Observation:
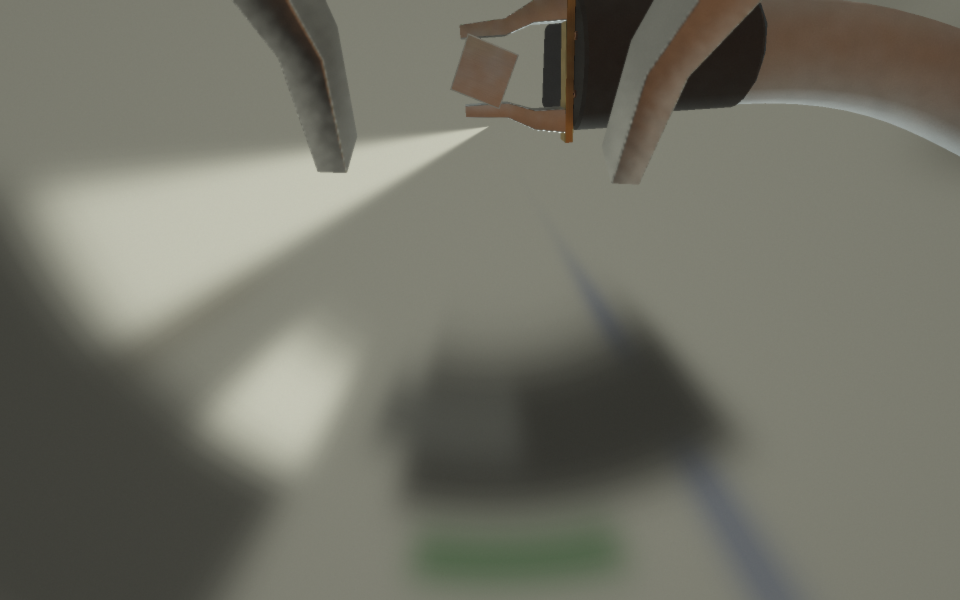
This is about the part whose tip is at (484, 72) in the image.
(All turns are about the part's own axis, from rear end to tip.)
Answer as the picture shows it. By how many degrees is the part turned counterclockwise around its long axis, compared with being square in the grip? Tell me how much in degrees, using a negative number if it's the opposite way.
-24

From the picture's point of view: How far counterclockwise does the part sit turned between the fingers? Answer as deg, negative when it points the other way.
-24

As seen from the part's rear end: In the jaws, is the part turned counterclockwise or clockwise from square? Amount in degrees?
counterclockwise, 24°

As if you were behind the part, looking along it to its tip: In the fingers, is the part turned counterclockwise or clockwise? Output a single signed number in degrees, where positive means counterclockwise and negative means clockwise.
24
